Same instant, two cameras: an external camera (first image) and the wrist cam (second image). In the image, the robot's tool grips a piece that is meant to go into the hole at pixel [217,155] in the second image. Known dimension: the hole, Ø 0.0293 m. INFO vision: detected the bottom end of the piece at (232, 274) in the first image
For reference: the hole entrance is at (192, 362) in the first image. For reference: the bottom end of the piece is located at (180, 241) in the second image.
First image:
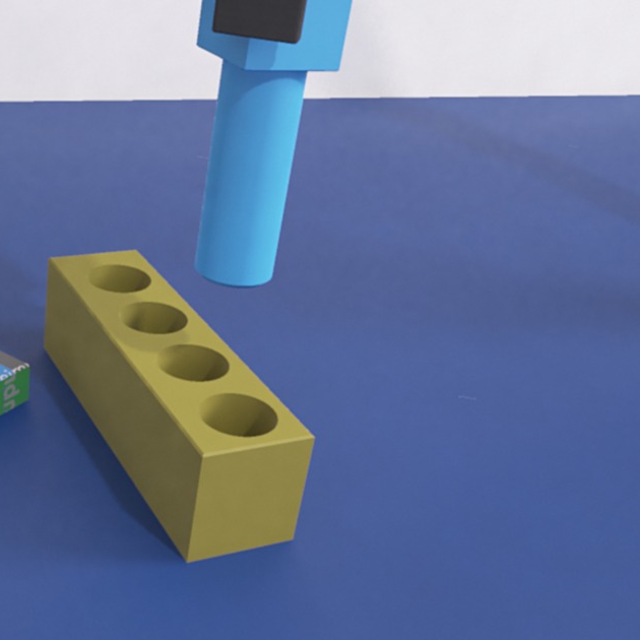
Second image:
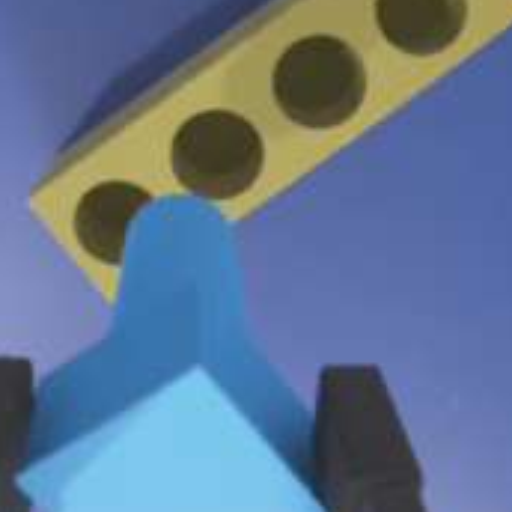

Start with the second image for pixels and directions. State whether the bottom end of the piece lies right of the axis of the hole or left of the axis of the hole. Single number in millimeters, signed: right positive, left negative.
-8.5
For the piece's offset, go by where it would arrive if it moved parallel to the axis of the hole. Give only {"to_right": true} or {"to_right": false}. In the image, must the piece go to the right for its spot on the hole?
{"to_right": true}
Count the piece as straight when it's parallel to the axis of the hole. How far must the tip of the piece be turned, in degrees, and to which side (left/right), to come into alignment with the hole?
2.3 degrees, right
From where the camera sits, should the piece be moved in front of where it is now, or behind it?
in front
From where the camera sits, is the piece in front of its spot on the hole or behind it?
behind
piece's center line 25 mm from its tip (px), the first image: (242, 208)
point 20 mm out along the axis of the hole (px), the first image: (198, 317)
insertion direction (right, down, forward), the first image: [-0.09, 0.85, 0.52]
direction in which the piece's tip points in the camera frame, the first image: [-0.10, 0.87, 0.49]
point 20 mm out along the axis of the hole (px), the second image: (216, 174)
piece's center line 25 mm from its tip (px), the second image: (179, 280)
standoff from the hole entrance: 44.2 mm
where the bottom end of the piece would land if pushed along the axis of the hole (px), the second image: (187, 189)
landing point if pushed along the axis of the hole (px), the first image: (216, 379)
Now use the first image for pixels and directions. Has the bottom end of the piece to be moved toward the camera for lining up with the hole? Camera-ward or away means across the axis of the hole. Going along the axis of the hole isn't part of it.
no
